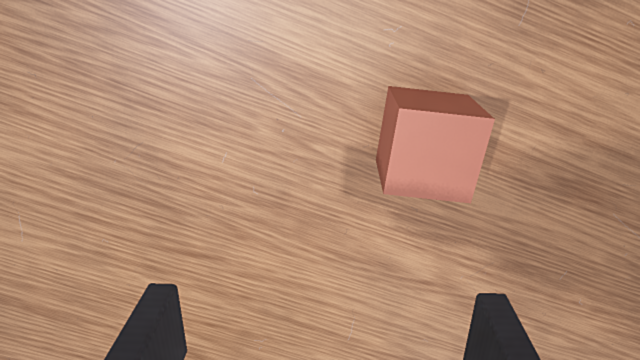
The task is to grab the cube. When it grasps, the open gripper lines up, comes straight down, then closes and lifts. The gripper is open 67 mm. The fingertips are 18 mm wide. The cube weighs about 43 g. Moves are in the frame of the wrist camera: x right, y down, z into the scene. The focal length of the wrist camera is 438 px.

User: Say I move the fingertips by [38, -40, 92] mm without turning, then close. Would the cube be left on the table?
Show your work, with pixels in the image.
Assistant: Open fingertips: [332, 164] and [483, 168]
Their height above the table: 17 mm
Way in: clear.
The fingers overlap it by 19 mm from their tips.
Width at the pads: 37 mm
Once gripped, the pads press on it head-on.
Weight: about 43 g
Center of mass: [427, 142], 13 mm horizontally from the middle of where it's gripped
The pads can hold that.
Answer: No.

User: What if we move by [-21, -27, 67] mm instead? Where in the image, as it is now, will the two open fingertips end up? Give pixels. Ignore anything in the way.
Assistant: [182, 193] and [354, 197]

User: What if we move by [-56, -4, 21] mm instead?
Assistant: [7, 280] and [242, 287]

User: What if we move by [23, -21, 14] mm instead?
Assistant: [284, 224] and [536, 231]

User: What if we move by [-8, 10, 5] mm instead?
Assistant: [155, 351] and [427, 359]

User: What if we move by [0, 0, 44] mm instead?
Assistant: [223, 277] and [424, 283]
